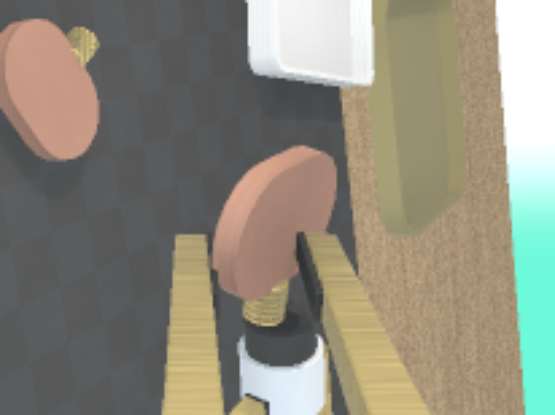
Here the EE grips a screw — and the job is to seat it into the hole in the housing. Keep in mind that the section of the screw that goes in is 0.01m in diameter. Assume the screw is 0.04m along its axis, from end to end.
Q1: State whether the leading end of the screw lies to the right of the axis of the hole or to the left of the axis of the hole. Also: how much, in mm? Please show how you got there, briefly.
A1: Leading end at (262, 315), hole at (279, 317)
Gap along the axis ≈ 3.9 mm
Pushed straight in, it lands at (263, 329)
Its miss has a component of 16.7 px left
Scale that way ≈ 4.24 px/mm
Offset = 16.7 / 4.24 = 3.9 mm
Final answer: left, 3.9 mm

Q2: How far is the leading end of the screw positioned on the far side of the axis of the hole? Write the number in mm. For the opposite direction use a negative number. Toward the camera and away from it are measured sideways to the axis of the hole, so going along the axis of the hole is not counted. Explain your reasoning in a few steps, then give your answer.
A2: Leading end at (262, 315), hole at (279, 317)
Gap along the axis ≈ 3.9 mm
Pushed straight in, it lands at (263, 329)
Its miss has a component of 11.9 px to the near side
Scale that way ≈ 2.37 px/mm
Offset = 11.9 / 2.37 = 5.0 mm
Final answer: -5.0

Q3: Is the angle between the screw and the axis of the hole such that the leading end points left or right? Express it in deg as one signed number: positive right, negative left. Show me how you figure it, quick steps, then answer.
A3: Leading end at (262, 315)
30 mm back along its center line: (281, 199)
If it were straight, that would be at (257, 199)
The difference has a component of 24.4 px right
At about 4.58 px/mm, that's 24.4 / 4.58 = 5.3 mm
Its rear end leans asin(5.3 / 30) = 10° that way, so its leading end points left
Final answer: -10

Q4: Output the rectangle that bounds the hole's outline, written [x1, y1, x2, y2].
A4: [258, 305, 301, 329]

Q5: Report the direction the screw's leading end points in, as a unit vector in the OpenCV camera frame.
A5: [-0.09, 0.92, 0.38]

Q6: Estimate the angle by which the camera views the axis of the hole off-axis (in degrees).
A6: 57°

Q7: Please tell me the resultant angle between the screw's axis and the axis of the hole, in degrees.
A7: 10°
